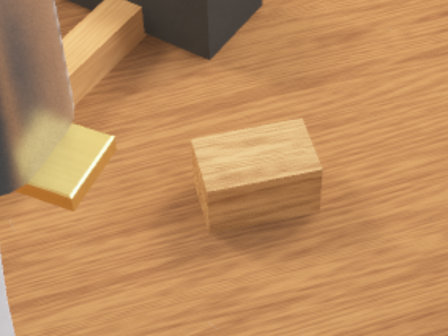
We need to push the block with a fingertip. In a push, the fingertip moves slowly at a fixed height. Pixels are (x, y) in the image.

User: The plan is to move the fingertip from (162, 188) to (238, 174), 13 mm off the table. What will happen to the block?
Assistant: It slides, and turns clockwise by about 25° (seen from above).
